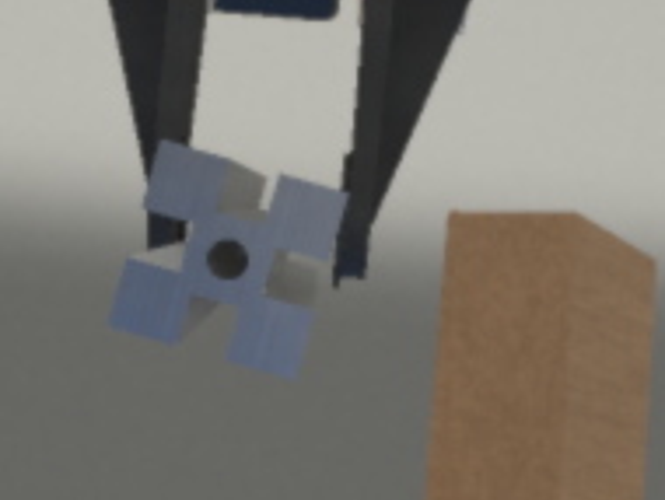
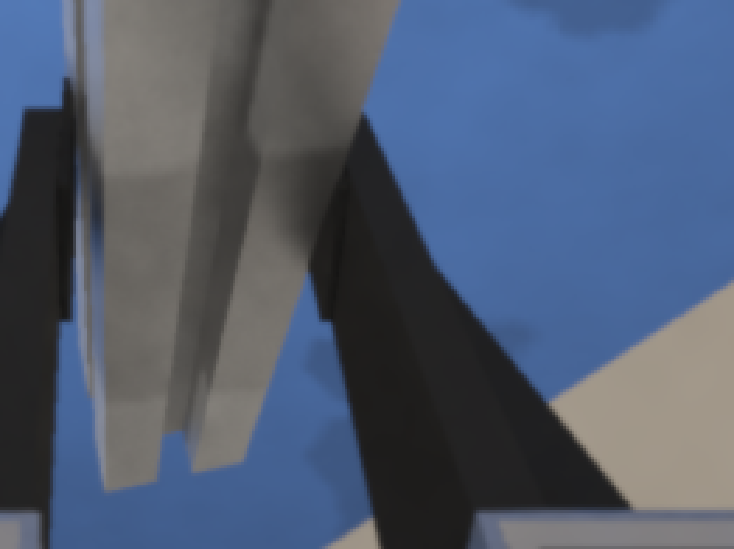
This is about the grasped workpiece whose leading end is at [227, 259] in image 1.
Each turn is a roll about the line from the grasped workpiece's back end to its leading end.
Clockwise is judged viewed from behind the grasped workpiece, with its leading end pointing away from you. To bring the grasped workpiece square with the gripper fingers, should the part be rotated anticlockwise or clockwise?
Clockwise
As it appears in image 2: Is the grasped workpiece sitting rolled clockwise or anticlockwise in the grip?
Anticlockwise
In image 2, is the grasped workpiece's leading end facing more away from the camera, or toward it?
Away
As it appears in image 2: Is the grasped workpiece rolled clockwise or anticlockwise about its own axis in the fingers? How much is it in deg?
11° anticlockwise
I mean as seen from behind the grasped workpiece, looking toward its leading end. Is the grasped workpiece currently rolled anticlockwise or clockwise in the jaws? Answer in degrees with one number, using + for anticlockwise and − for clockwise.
+11
